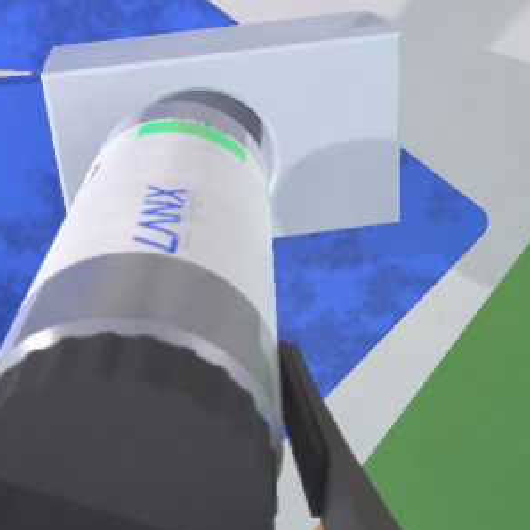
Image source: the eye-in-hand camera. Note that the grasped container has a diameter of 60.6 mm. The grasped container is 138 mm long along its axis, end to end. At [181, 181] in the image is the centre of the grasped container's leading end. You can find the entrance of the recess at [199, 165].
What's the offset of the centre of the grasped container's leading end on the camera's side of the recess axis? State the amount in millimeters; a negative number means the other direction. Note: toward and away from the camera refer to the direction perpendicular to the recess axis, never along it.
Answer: 12

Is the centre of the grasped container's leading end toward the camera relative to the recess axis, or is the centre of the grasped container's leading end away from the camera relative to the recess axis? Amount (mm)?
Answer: Toward, 12 mm

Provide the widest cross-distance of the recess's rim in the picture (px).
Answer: 154 px

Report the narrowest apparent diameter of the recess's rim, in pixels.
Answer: 140 px

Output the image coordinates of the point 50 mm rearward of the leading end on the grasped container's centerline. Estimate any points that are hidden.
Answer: [166, 254]

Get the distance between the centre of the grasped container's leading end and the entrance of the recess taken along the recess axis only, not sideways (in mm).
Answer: 39 mm

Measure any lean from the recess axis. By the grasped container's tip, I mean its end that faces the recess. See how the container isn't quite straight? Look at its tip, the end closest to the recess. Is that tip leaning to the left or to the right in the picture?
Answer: Right

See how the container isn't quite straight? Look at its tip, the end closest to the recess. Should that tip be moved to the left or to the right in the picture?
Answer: Left

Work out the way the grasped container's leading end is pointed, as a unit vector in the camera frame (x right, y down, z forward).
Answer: [0.07, -0.38, 0.92]

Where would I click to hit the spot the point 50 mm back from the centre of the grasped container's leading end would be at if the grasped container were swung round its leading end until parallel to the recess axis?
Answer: [192, 252]

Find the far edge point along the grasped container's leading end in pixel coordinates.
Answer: [195, 251]

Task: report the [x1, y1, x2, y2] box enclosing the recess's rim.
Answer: [122, 92, 274, 234]

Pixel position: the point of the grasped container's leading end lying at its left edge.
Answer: [103, 192]

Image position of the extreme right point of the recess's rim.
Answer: [274, 151]

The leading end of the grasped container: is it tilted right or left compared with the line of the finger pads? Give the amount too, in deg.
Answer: Right, 9°

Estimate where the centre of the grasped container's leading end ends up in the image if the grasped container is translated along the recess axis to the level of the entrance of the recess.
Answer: [175, 141]

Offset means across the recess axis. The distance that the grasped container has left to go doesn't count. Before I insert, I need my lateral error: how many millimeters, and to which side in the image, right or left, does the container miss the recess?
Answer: 8 mm, left

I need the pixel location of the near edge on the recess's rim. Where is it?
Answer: [185, 93]
